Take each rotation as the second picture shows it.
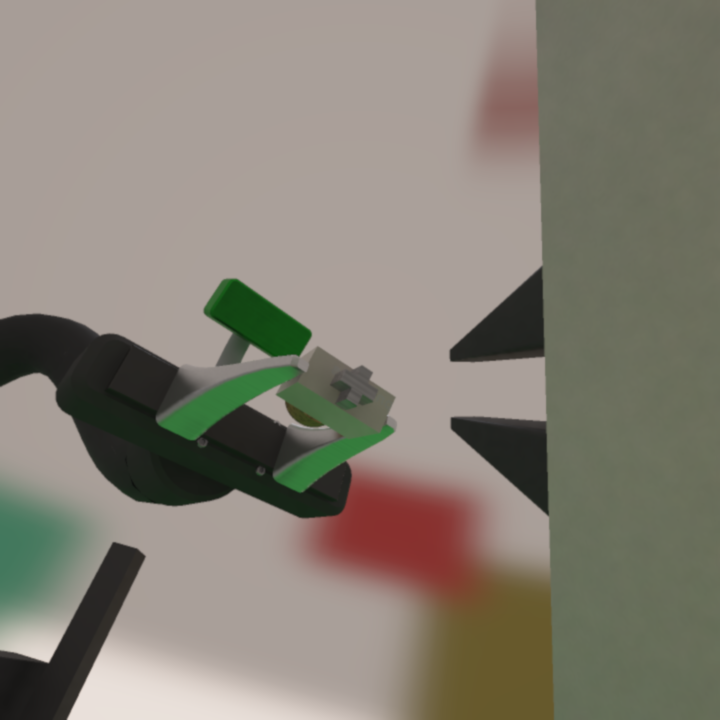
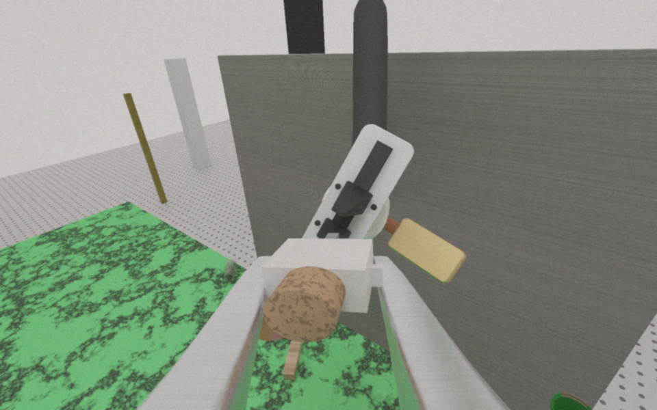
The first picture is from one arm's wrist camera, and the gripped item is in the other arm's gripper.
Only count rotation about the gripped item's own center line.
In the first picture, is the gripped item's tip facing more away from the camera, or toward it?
toward
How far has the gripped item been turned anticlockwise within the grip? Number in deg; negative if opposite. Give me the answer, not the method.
5
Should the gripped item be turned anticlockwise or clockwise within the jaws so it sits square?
clockwise
